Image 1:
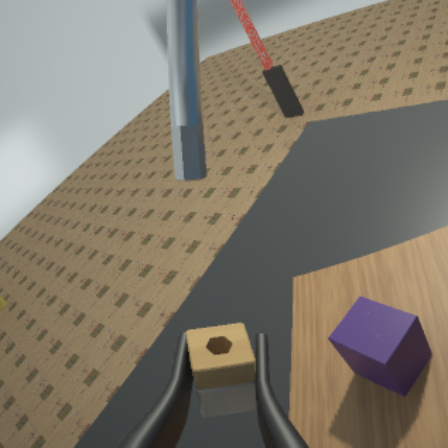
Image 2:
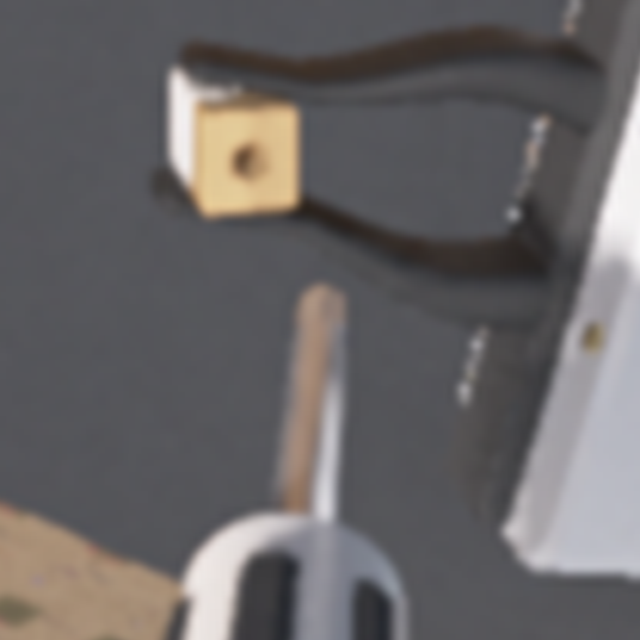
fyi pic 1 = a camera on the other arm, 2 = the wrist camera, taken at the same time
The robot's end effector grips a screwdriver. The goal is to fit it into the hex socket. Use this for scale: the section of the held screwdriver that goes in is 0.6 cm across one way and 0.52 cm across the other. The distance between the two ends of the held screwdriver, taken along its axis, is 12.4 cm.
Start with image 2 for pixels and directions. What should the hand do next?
Swing the screwdriver's rear end 19° right, pivoting on its leading end. Move the screwdriver 2.2 mm right and 2.1 mm toward the top of the picture. Then push it straight in.
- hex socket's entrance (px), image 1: (219, 345)
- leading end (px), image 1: (191, 179)
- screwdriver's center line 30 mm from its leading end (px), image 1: (182, 19)
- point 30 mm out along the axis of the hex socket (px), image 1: (209, 248)
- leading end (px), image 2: (323, 306)
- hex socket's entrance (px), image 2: (250, 162)
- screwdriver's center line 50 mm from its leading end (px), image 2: (301, 525)
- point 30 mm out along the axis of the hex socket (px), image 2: (308, 242)
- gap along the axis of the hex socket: 44.5 mm
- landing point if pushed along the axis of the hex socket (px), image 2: (236, 177)
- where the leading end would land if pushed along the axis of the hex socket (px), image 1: (208, 340)
